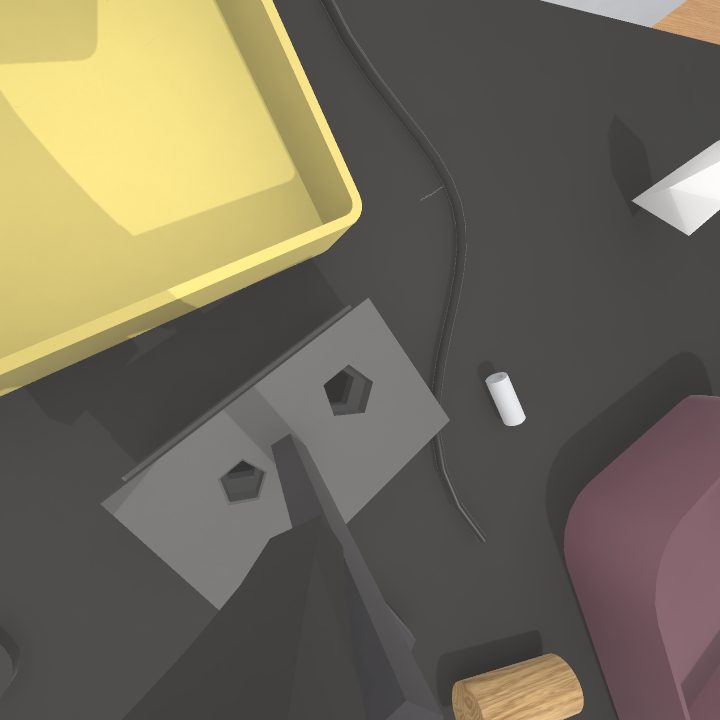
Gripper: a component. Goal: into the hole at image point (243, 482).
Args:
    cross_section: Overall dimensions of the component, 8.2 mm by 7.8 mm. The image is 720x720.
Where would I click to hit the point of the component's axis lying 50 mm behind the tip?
(366, 662)
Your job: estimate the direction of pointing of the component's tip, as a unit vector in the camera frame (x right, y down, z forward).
[-0.35, -0.16, 0.92]
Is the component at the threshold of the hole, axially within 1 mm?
yes
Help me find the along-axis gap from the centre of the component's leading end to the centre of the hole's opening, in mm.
0.6 mm
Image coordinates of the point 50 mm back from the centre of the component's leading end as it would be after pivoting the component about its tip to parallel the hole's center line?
(376, 597)
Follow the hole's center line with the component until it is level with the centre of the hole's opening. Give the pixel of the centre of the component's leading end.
(287, 450)
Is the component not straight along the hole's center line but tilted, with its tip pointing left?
no
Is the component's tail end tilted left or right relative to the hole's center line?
left
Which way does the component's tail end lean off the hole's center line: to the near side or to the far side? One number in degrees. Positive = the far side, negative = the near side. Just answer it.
7
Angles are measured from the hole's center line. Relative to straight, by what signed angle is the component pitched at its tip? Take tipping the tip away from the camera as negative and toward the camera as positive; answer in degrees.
+7°
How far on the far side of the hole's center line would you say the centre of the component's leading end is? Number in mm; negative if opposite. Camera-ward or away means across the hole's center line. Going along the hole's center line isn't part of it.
-3.3
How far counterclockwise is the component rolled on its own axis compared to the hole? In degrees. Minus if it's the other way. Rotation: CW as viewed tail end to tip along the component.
-7
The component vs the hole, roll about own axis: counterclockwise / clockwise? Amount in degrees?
clockwise, 7°
